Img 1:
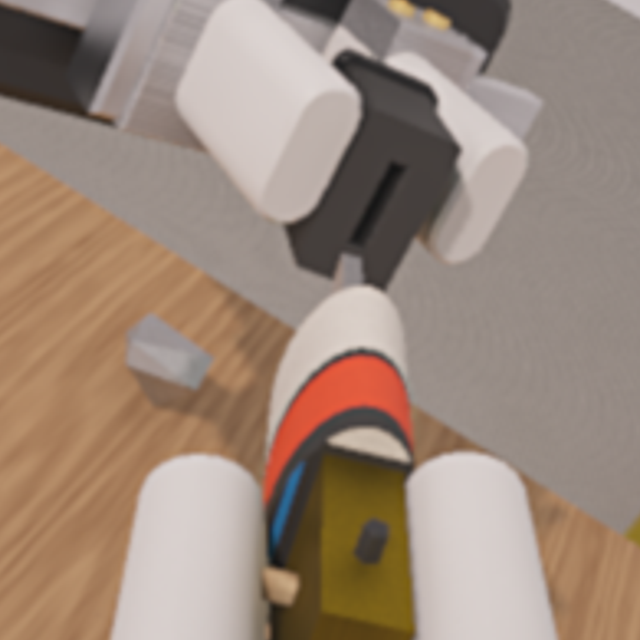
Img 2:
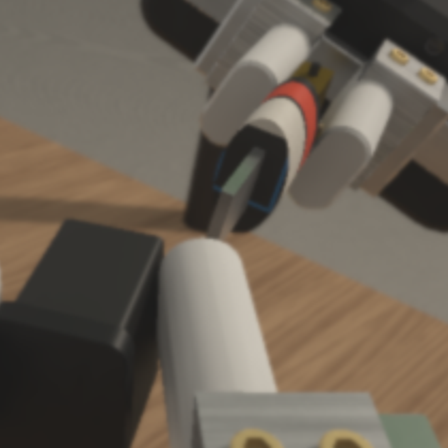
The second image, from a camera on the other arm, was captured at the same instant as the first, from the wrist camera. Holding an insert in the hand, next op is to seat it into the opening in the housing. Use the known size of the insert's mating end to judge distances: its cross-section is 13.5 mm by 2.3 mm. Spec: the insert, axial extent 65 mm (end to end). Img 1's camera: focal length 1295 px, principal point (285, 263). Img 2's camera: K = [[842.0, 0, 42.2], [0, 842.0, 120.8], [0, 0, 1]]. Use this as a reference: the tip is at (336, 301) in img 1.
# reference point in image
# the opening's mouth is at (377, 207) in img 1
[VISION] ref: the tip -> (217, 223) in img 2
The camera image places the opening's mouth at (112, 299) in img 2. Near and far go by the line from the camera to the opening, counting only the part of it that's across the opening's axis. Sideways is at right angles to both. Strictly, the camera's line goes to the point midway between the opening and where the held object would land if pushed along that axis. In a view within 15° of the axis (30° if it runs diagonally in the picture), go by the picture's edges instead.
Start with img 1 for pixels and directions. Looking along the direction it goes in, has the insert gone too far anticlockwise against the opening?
Yes
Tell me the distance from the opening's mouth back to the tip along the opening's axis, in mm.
29.3 mm
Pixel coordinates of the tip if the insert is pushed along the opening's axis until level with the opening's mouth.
(303, 204)
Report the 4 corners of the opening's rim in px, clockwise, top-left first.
(392, 162), (407, 169), (363, 250), (348, 244)
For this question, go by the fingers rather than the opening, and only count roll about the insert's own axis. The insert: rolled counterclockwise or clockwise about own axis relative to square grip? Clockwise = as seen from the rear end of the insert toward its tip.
Clockwise
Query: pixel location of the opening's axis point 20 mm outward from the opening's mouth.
(407, 270)
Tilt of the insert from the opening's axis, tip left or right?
Right
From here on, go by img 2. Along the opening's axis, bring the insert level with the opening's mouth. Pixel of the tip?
(178, 333)
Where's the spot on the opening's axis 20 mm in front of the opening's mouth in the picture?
(147, 224)
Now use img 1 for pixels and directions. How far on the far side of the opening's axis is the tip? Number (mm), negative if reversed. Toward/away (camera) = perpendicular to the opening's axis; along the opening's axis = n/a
-4.9
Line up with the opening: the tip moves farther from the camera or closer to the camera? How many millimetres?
Farther, 4.9 mm
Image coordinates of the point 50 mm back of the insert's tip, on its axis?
(335, 582)
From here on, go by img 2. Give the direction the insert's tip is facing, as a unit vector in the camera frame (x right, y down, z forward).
[-0.49, 0.35, -0.80]
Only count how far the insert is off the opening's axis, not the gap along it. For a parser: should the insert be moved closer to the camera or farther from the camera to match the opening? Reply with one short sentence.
It should be moved closer to the camera.
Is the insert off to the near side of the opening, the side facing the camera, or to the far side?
far
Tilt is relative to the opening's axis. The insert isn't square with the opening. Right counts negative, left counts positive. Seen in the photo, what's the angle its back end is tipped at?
-9.1°
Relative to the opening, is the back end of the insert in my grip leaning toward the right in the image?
Yes
